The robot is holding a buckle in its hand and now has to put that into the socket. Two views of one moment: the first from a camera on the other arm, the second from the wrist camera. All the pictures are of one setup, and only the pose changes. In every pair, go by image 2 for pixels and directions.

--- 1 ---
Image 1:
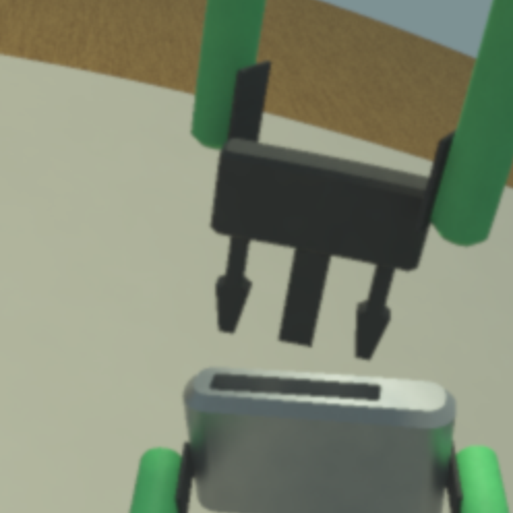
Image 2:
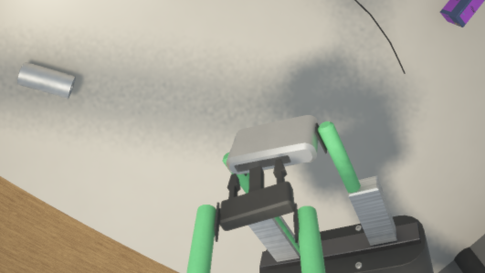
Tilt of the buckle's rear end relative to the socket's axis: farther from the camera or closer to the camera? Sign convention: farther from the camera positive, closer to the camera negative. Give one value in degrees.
-6
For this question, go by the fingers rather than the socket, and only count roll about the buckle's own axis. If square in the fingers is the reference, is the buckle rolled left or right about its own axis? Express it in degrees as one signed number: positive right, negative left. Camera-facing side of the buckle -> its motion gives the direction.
-23
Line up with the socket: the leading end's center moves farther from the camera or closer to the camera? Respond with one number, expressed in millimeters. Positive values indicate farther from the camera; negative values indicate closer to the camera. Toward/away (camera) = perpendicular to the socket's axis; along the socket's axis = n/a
+2.6
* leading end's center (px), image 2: (256, 170)
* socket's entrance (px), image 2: (262, 163)

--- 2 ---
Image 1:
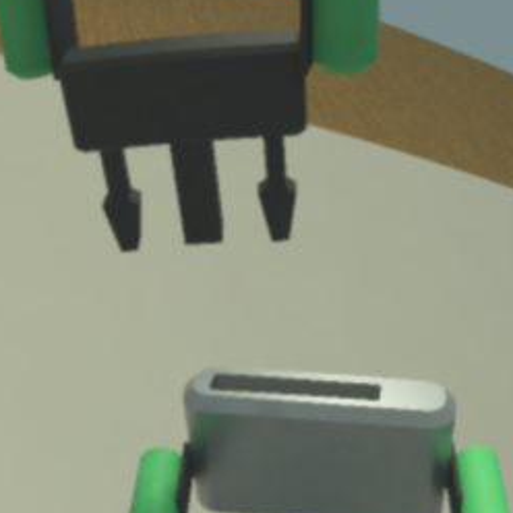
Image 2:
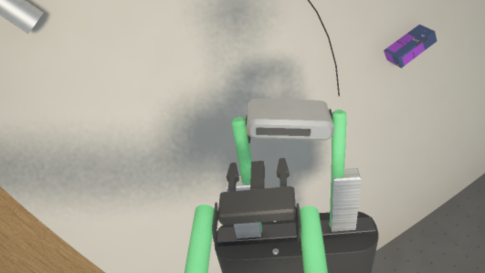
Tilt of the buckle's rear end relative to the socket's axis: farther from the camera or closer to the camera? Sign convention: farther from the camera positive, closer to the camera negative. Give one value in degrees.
+8
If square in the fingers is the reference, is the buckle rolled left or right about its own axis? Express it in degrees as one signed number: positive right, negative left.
-9
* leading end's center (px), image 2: (258, 163)
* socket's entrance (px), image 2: (283, 131)

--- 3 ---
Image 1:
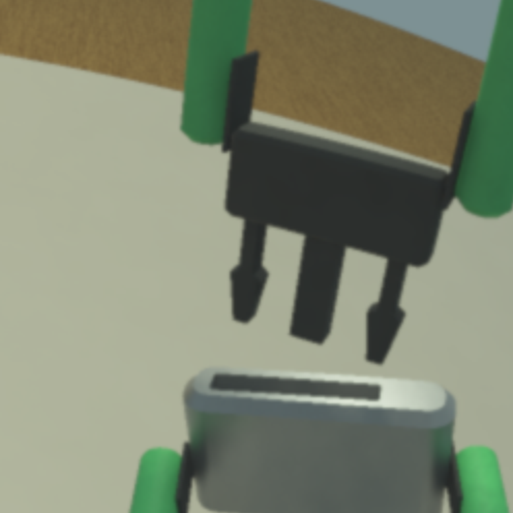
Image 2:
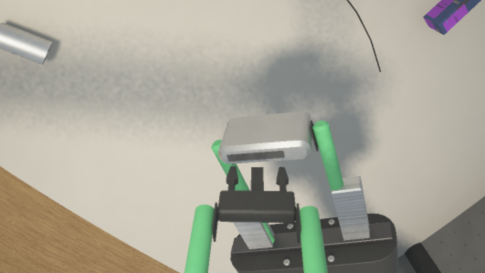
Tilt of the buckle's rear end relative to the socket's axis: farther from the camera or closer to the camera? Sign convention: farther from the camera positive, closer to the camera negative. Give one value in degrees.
-7
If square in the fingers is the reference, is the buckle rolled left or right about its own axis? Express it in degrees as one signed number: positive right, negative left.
0
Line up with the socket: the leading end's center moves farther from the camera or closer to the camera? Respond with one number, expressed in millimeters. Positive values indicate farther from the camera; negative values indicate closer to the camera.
+1.2
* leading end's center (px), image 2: (257, 170)
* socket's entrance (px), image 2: (255, 156)
